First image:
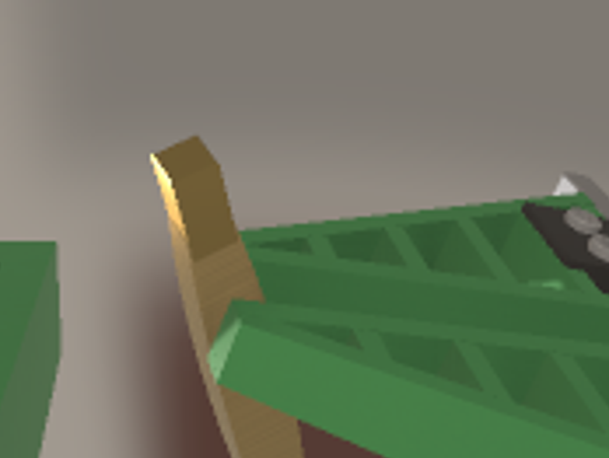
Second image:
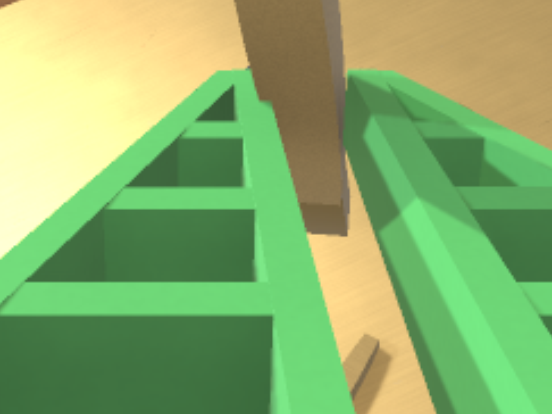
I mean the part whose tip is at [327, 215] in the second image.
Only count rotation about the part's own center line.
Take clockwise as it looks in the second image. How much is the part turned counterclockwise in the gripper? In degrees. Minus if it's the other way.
-10.4
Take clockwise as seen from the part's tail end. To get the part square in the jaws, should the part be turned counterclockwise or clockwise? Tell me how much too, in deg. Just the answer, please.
10.4° counterclockwise
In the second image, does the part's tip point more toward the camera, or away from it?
away
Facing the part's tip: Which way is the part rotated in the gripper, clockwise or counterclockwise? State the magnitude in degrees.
10.4° counterclockwise
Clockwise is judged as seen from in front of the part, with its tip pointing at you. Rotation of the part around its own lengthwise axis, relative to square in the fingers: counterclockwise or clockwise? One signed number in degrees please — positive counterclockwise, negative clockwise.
10.4
